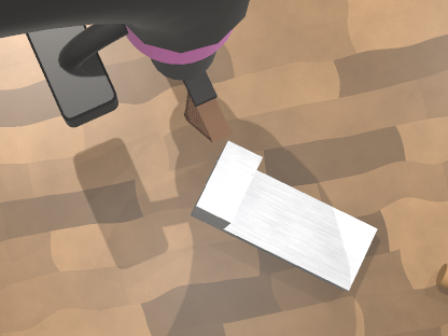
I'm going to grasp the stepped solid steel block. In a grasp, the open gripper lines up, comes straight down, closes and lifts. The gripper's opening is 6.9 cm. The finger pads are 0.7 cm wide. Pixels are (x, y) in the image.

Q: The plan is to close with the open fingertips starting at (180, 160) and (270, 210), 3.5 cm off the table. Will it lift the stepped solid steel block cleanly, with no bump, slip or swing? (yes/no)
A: yes
